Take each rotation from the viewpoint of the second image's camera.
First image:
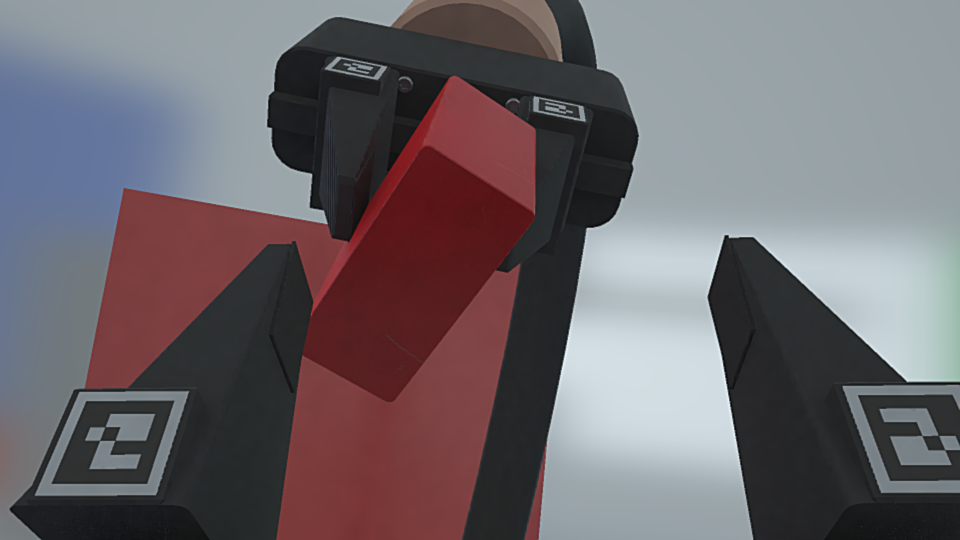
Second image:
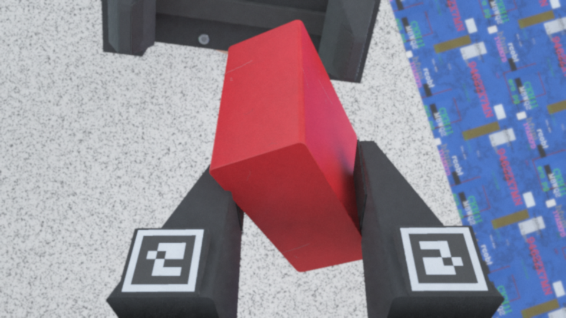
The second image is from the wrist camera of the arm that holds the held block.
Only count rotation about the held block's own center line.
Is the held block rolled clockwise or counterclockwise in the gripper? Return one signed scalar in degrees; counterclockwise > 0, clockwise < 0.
23
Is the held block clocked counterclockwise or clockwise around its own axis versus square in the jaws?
counterclockwise
